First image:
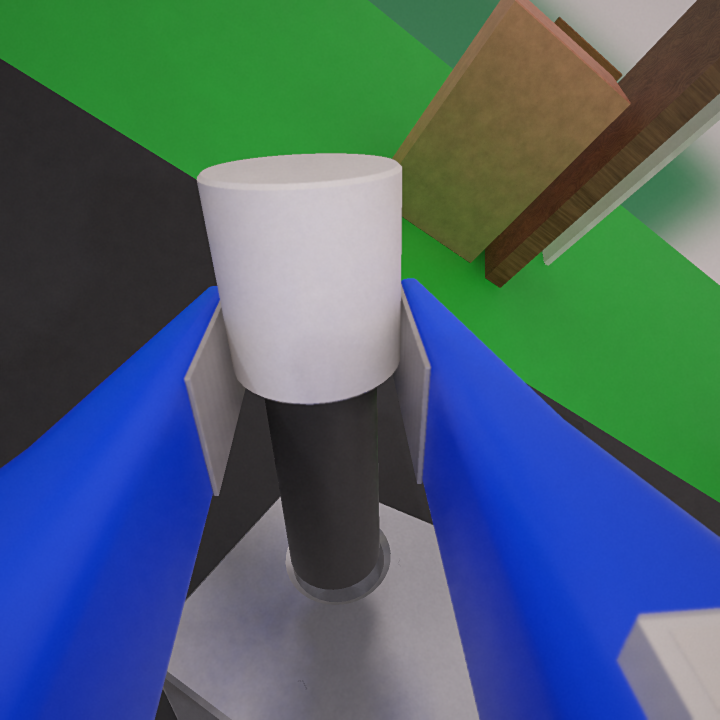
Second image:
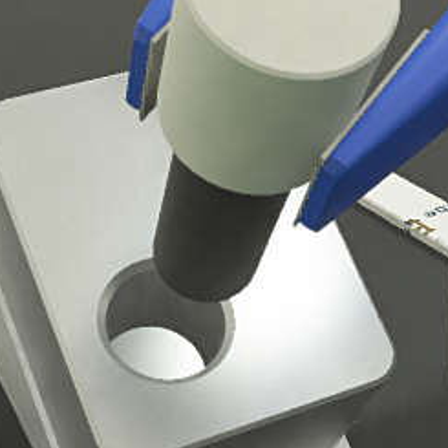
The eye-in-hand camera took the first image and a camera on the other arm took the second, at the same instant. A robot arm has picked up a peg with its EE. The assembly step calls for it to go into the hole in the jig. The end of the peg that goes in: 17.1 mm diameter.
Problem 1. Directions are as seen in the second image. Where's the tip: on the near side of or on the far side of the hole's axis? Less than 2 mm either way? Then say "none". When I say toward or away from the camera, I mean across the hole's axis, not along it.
far side

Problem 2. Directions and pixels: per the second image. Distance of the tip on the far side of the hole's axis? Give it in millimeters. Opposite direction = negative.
+7

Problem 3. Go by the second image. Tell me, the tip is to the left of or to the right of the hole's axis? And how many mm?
right, 3 mm

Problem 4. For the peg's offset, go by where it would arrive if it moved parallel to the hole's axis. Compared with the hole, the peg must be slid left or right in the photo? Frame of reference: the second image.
Left

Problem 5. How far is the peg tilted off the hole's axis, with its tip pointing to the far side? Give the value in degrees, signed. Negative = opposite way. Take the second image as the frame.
+1.4

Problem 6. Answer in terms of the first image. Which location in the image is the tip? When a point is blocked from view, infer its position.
x=335, y=555

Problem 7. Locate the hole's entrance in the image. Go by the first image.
x=338, y=554

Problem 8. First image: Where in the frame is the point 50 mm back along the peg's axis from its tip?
x=314, y=321

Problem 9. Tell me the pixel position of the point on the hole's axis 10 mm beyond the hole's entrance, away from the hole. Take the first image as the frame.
x=336, y=523

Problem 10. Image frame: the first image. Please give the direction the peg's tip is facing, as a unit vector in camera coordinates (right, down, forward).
[0.03, 0.87, 0.50]

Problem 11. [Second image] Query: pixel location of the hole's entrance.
x=167, y=319

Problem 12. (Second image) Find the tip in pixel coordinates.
x=204, y=258

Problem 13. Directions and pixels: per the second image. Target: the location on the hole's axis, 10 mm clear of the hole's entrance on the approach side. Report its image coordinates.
x=174, y=294

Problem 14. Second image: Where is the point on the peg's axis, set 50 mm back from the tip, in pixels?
x=259, y=86

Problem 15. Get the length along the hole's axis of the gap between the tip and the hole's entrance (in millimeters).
11 mm

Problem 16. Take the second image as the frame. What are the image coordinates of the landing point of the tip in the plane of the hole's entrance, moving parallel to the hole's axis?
x=196, y=286

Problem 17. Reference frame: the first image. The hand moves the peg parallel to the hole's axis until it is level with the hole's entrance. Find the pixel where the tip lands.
x=338, y=588

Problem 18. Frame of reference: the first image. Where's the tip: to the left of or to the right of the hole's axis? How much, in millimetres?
left, 1 mm
